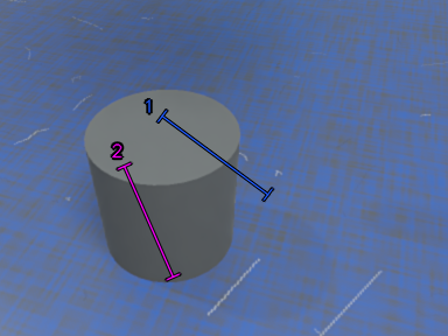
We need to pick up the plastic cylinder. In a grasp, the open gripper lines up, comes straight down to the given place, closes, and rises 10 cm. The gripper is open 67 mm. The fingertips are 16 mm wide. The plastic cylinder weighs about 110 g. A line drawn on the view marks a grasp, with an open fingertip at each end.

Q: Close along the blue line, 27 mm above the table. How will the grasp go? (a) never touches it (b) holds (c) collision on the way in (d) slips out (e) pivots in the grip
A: d
